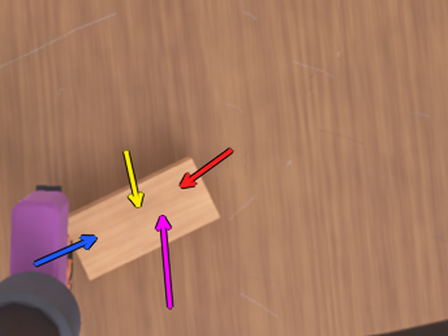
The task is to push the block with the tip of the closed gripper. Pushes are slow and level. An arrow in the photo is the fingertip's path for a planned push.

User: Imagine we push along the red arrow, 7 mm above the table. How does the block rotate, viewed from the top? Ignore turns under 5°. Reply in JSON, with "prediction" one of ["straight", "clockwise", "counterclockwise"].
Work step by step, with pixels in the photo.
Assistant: The push goes from (230, 150) to (182, 185).
In the photo, it goes mostly left.
The center of mass is at (140, 216).
The push's line passes through the center of mass.
Pushing left, through the center of mass, slides it with almost no turn.
Answer: {"prediction": "straight"}
